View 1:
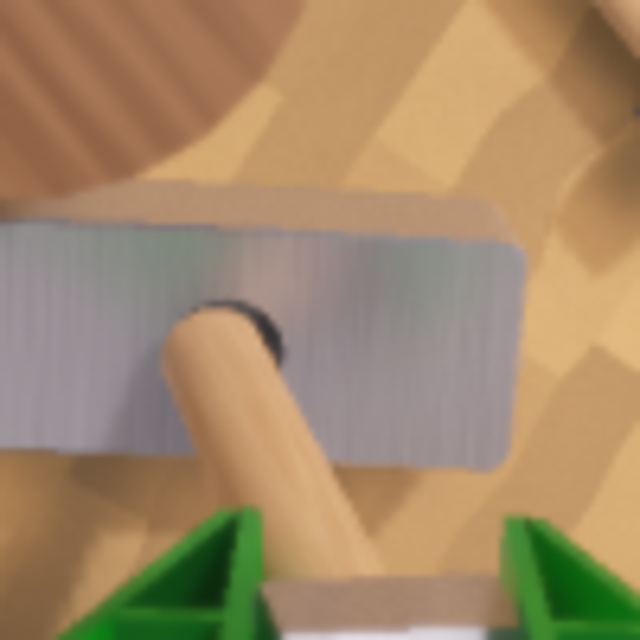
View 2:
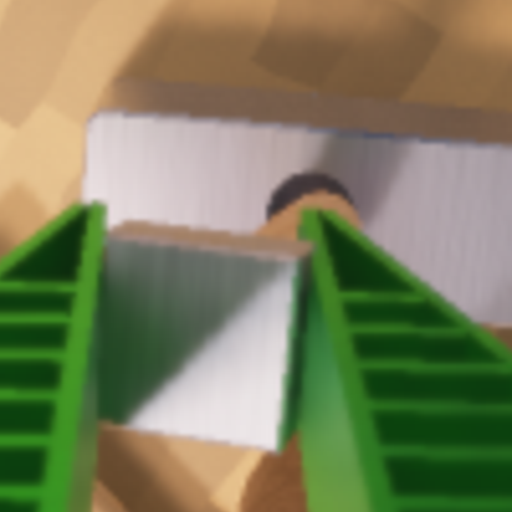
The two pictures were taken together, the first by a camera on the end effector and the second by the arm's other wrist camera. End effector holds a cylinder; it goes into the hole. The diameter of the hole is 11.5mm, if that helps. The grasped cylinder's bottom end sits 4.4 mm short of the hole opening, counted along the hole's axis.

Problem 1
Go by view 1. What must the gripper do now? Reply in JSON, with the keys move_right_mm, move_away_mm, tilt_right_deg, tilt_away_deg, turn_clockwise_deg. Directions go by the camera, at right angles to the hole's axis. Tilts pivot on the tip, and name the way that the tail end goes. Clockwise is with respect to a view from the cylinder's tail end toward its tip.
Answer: {"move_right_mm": 1.5, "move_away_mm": 1.0, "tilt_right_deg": -10, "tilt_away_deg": -7, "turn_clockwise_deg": 0}
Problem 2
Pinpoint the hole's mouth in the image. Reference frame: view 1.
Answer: [226, 354]
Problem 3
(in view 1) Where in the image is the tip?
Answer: [212, 356]
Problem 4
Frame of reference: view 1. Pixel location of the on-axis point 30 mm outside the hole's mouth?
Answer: [229, 446]
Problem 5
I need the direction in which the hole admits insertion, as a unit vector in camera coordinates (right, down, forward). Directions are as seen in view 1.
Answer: [-0.06, -0.41, 0.91]
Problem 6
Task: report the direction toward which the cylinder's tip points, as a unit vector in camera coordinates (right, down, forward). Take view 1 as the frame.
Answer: [-0.24, -0.52, 0.82]
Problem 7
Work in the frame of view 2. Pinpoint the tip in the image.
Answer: [322, 232]
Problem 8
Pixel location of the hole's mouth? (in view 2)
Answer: [310, 214]
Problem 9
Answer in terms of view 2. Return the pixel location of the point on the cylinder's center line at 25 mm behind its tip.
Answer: [286, 262]
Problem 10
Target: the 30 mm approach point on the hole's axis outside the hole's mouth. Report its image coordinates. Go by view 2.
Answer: [313, 284]
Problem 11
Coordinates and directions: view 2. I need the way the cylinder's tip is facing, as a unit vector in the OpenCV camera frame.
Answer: [0.24, -0.20, 0.95]
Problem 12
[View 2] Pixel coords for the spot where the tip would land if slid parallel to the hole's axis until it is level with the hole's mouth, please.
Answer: [321, 222]
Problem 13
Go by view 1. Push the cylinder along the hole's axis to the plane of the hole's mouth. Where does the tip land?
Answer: [212, 344]
